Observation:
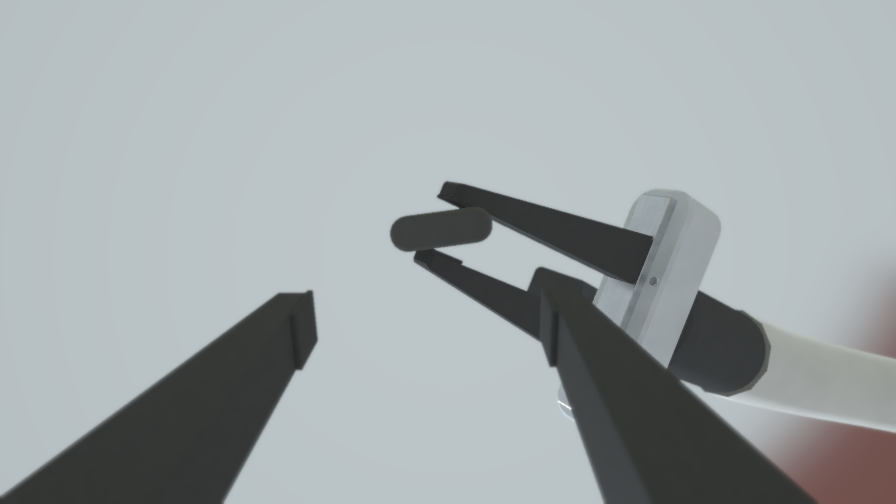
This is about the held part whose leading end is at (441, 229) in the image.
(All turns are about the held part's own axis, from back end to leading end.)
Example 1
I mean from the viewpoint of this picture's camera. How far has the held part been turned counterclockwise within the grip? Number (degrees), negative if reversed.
+30

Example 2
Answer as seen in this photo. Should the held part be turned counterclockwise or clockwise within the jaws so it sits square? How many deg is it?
Clockwise, 30°

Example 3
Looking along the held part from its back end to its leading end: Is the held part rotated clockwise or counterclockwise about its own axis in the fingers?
Clockwise

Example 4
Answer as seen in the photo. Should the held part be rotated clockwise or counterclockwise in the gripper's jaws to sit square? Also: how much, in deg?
Clockwise, 30°
